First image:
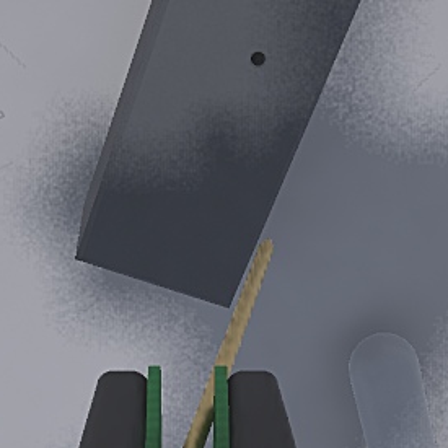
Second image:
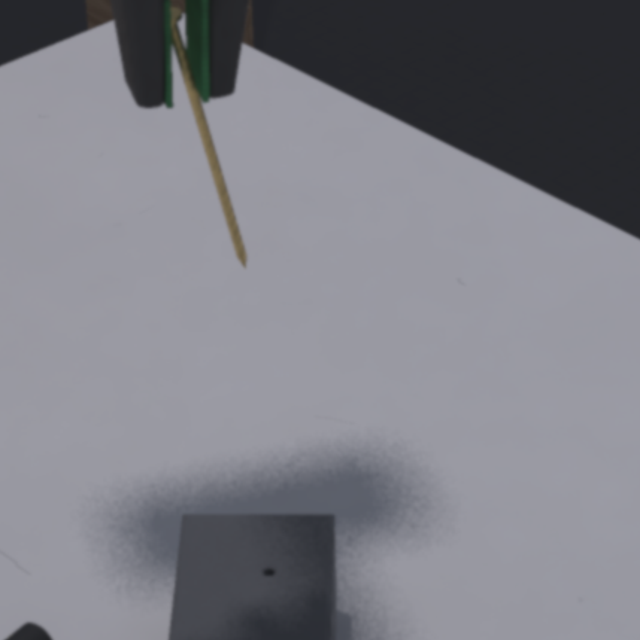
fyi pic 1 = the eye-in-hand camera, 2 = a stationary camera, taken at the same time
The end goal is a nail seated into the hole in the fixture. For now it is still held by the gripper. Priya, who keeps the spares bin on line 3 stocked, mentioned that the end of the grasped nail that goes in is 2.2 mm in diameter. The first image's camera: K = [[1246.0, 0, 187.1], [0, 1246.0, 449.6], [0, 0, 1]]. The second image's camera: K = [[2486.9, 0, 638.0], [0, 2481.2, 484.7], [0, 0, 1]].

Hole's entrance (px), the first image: (258,59)
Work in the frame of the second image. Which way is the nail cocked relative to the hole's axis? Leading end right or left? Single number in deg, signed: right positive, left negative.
12
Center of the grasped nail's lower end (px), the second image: (245,268)
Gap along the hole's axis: 84 mm
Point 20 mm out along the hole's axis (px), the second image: (266,504)
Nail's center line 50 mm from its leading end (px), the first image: (200,428)
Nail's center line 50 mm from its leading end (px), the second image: (186,70)
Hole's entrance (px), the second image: (269,571)
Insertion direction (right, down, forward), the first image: [0.00, -0.57, 0.82]
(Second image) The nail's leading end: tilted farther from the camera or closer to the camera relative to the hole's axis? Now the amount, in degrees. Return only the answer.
Farther, 3°
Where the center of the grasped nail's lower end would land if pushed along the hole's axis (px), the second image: (258,571)
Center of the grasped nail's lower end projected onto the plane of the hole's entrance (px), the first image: (246,55)
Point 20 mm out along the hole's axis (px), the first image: (263,93)
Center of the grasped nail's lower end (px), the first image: (269,239)
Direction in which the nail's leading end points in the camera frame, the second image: [0.13, 0.73, 0.67]
